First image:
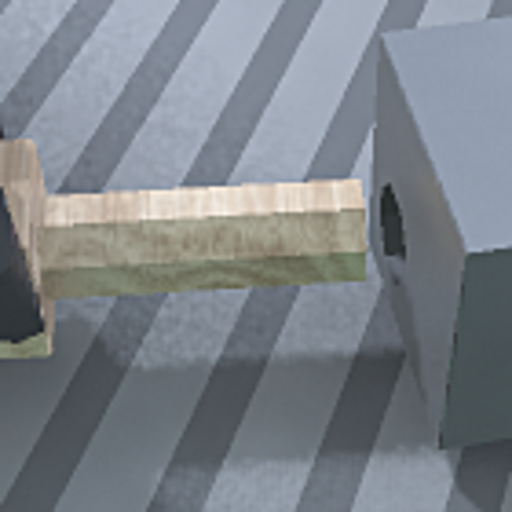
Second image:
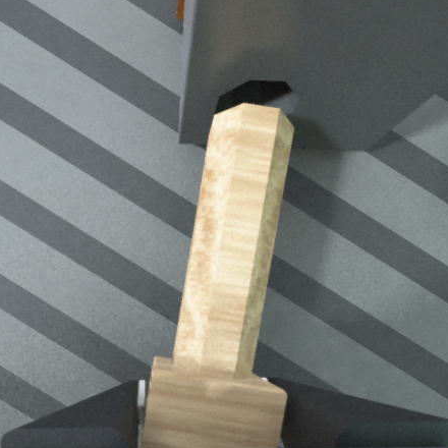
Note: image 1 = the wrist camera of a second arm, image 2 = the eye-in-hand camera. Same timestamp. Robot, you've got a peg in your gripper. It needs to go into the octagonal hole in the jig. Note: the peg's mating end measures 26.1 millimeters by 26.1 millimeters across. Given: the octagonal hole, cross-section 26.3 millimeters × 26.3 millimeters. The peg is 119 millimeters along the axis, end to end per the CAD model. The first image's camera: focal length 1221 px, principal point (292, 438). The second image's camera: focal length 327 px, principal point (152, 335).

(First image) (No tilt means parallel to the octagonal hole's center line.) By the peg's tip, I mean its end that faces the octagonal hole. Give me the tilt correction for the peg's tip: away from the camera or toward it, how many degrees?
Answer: Away from the camera, 4°
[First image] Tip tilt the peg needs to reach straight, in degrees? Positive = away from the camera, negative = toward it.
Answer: +4°
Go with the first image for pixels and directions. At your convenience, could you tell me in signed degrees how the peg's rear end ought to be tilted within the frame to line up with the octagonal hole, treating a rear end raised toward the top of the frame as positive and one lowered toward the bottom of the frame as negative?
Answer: -5°
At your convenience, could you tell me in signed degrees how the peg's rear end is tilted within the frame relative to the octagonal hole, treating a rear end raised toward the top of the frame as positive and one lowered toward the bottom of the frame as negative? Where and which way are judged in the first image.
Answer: +5°
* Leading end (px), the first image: (360, 231)
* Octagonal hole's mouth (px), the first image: (392, 235)
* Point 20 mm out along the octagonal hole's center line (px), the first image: (318, 246)
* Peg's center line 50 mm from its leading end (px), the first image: (169, 241)
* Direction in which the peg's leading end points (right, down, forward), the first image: [1.00, -0.06, 0.05]
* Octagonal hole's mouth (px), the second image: (254, 108)
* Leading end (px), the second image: (249, 131)
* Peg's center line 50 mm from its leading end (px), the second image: (225, 277)
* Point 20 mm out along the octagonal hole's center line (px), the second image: (251, 168)
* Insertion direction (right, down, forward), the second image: [0.04, -1.00, -0.05]
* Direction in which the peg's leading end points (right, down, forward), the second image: [0.16, -0.99, -0.04]
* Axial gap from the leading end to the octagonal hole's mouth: 0.8 cm
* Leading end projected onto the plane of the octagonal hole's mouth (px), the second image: (251, 105)
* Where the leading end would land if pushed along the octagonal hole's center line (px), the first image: (391, 226)
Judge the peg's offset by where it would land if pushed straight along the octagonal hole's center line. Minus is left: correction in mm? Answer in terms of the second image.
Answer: 1 mm
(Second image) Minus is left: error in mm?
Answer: -1 mm
